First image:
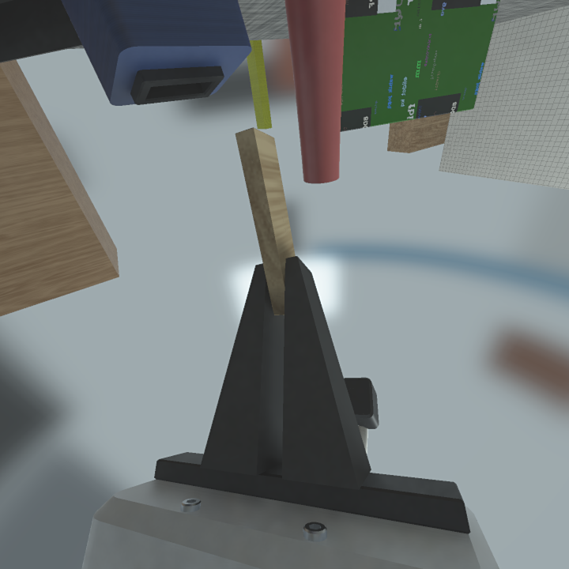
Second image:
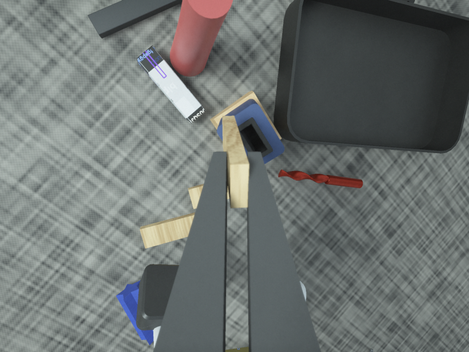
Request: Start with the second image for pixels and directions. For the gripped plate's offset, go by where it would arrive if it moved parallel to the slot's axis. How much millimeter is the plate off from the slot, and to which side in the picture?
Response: 16.1 mm to the left
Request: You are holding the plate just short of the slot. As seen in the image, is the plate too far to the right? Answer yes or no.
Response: No
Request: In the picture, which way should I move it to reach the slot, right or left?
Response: right
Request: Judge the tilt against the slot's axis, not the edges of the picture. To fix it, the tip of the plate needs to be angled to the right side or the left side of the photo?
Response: It needs to be angled to the right side.
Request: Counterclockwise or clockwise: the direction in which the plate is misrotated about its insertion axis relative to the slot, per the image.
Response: clockwise
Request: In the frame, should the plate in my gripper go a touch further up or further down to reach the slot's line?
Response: down
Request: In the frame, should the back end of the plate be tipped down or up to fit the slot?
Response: up
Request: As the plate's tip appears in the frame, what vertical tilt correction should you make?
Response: Tip tilted down
